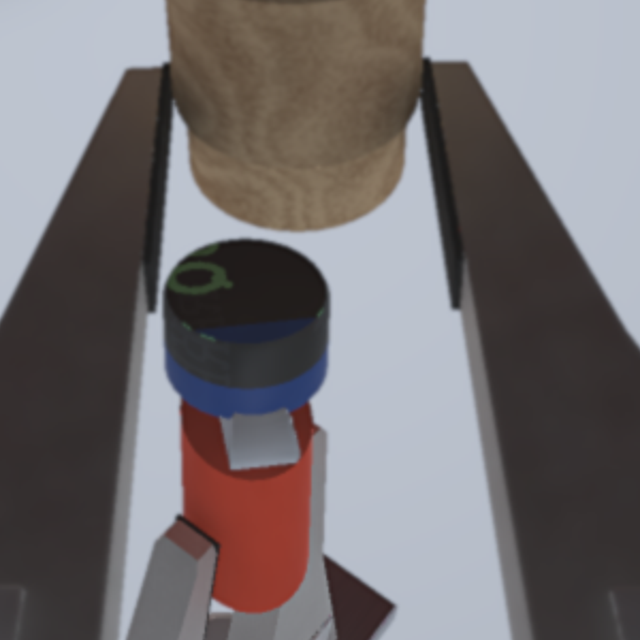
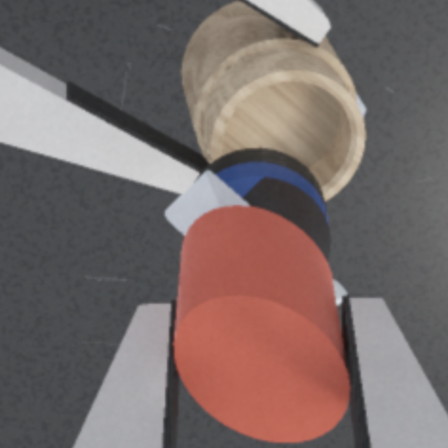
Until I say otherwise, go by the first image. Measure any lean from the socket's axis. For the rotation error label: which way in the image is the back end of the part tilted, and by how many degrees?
Left, 2°
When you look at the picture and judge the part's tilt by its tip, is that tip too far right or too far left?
The tip is too far right.
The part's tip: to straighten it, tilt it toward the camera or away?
Toward, by 9°.
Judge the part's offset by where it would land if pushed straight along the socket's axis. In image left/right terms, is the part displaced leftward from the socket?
Yes
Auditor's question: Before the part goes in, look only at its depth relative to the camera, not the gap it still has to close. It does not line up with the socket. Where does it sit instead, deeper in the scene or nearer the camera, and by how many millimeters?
Nearer the camera, 6.4 mm
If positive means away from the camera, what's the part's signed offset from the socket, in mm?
-6.4 mm
